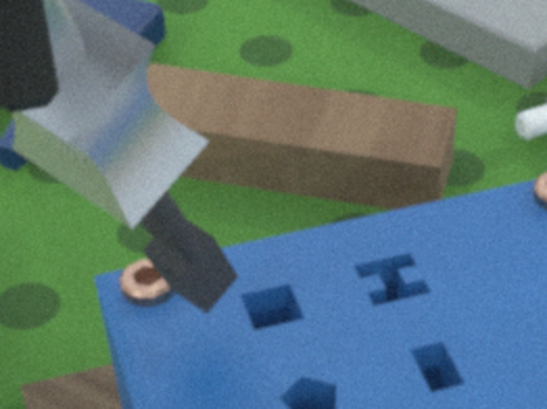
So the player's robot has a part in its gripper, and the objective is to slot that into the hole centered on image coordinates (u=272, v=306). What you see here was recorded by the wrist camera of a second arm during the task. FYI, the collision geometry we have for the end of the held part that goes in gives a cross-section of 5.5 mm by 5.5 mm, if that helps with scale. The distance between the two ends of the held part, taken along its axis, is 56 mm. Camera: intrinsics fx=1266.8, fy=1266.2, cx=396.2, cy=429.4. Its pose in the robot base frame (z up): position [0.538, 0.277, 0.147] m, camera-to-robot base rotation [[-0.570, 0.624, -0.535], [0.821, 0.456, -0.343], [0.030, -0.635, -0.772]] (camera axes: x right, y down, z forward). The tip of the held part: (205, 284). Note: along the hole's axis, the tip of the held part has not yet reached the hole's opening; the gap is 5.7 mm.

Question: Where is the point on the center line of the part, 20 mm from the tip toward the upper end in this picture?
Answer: (137, 185)
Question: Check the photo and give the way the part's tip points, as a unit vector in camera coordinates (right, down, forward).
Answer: [0.19, 0.36, 0.91]
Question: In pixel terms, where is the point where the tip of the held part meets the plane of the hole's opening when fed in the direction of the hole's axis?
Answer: (210, 320)
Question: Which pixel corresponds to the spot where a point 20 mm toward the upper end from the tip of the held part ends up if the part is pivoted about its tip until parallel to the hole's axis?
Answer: (187, 135)
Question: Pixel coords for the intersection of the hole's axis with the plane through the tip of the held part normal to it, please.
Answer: (269, 270)
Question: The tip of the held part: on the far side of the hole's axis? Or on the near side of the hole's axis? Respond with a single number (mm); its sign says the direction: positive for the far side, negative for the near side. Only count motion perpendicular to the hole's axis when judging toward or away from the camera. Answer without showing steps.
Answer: -1.4
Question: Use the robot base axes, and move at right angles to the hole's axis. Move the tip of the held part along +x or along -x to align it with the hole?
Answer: -x
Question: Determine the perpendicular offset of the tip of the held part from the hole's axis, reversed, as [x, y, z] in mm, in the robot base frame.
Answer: [-5.9, 4.3, 0.0]
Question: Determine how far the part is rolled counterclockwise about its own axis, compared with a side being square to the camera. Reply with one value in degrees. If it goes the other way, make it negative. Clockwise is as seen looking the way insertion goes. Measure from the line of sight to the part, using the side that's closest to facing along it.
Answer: 18
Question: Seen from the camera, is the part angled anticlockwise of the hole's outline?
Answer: Yes
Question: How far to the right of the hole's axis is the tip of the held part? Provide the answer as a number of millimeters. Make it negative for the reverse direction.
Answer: -7.1
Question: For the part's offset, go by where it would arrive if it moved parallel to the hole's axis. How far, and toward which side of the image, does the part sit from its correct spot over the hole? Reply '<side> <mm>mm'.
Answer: left 7.1mm
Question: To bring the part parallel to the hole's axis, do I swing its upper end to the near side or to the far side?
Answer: far side
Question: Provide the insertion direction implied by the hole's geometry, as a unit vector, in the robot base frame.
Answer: [0.00, 0.00, -1.00]
